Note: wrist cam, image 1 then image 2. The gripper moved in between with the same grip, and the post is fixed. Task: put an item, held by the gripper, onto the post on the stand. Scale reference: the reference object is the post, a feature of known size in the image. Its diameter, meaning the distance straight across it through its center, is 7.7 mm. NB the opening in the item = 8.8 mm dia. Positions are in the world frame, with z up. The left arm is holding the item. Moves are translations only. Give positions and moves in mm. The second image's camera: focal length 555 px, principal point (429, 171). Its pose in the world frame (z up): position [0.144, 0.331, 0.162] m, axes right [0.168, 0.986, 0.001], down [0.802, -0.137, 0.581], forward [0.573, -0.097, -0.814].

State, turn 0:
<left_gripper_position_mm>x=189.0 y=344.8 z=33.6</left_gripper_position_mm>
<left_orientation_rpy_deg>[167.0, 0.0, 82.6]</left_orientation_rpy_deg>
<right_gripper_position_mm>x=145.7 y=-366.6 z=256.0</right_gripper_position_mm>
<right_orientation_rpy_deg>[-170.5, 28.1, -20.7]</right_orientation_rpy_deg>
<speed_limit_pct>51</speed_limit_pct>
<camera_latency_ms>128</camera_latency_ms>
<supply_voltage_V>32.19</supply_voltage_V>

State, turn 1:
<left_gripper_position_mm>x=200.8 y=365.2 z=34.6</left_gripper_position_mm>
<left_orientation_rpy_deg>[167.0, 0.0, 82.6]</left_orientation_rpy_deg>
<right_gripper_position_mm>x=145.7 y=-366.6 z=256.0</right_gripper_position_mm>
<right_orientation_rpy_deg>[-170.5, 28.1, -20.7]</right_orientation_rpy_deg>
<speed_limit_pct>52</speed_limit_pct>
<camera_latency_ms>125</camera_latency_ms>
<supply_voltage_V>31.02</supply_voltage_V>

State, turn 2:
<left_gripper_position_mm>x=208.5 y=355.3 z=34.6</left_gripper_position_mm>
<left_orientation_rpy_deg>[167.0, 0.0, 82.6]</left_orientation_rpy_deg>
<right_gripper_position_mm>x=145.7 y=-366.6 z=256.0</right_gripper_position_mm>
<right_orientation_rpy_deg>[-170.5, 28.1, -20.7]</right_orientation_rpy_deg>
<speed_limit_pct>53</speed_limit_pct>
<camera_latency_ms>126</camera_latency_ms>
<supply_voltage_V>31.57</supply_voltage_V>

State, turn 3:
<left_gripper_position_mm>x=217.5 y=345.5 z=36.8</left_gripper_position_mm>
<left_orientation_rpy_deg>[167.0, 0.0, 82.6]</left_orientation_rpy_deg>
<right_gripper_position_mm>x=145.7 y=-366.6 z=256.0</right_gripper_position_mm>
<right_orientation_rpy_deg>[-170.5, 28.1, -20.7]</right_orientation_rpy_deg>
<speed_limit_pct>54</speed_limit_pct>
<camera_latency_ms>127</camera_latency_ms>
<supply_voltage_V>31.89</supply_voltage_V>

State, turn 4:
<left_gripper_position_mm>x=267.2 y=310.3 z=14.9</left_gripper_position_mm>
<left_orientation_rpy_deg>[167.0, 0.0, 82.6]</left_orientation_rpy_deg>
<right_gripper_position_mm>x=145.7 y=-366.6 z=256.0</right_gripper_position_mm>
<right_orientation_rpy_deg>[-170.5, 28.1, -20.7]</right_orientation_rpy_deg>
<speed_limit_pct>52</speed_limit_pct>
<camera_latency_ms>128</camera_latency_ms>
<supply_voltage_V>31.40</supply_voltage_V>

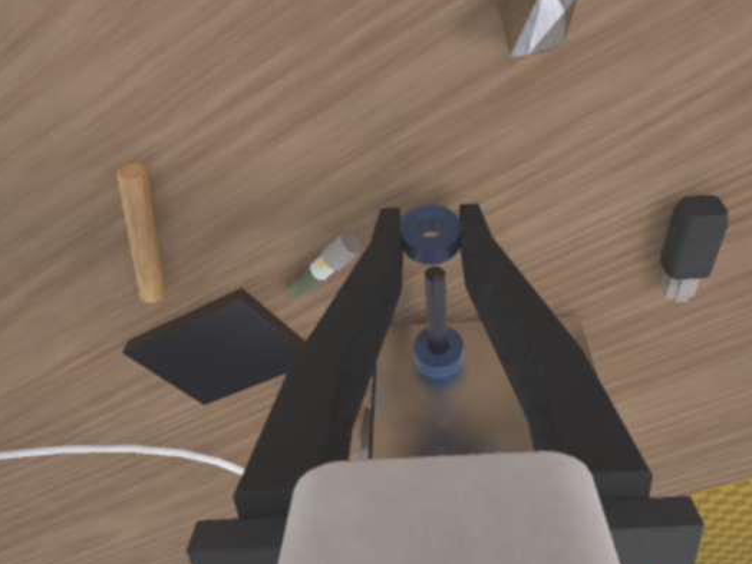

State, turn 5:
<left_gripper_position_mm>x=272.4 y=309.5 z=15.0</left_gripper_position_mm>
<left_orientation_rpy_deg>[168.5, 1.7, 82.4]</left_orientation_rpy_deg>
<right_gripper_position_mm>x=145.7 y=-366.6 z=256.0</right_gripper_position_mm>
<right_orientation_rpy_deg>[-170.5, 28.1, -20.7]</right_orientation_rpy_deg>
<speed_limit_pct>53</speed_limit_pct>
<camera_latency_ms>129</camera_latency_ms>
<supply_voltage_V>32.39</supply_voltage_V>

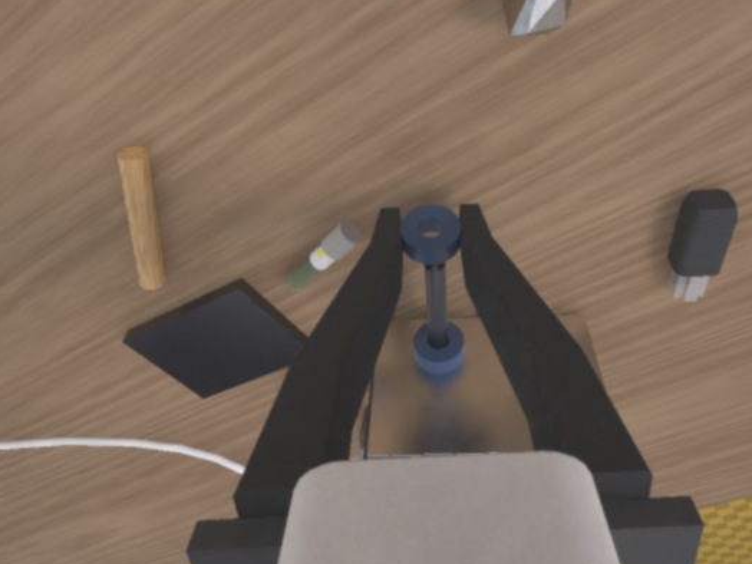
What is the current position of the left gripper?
x=272.4 y=309.5 z=15.0
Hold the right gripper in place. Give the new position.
x=145.7 y=-366.6 z=256.0
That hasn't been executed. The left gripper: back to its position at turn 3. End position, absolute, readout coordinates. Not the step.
x=217.5 y=345.5 z=36.8
